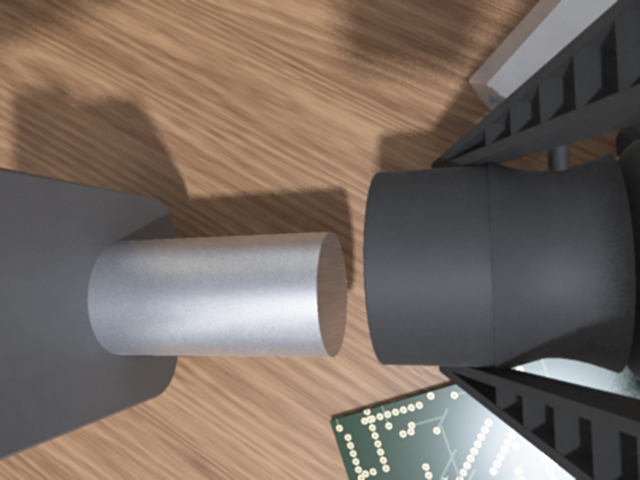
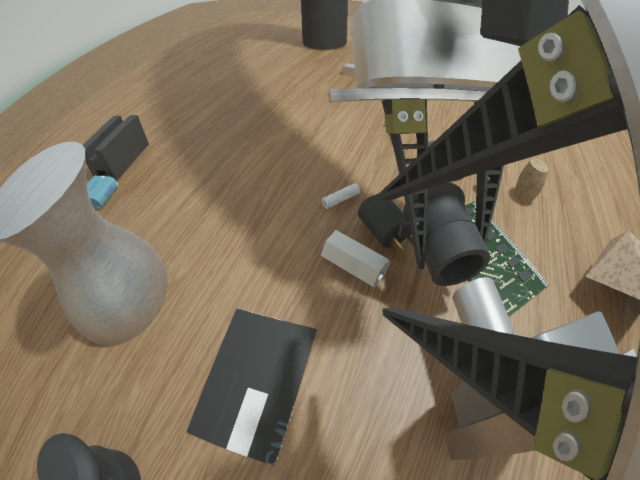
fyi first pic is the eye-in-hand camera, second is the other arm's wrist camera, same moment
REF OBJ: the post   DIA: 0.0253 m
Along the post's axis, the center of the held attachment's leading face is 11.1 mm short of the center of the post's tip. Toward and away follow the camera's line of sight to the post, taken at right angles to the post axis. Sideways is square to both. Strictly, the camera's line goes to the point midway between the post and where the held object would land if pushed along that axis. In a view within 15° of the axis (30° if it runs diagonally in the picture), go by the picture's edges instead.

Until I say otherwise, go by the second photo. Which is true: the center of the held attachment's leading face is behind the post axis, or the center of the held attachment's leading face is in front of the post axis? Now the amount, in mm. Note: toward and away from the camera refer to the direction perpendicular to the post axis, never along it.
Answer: In front, 8 mm
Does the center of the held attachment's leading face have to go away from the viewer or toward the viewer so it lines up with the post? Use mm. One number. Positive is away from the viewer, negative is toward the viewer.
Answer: 8
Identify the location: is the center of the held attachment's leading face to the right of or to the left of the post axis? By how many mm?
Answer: Left, 1 mm
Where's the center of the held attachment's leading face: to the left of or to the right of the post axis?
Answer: Left
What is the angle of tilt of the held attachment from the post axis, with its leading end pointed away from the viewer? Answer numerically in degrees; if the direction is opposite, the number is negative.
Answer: 0
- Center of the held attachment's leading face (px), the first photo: (382, 267)
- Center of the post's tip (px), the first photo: (333, 293)
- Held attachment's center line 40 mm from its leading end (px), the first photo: (613, 262)
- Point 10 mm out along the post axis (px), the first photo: (382, 293)
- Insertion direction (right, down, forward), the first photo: [-0.96, 0.04, 0.27]
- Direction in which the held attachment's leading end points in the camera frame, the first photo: [-0.96, 0.04, 0.27]
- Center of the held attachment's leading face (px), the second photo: (461, 269)
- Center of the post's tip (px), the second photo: (472, 290)
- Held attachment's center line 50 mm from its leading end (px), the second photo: (432, 204)
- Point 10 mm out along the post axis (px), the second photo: (466, 275)
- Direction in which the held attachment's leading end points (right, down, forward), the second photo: [0.13, 0.78, -0.61]
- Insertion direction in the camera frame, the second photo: [0.13, 0.78, -0.61]
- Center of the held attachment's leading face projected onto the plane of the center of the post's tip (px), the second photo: (468, 286)
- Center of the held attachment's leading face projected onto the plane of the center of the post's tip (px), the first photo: (325, 269)
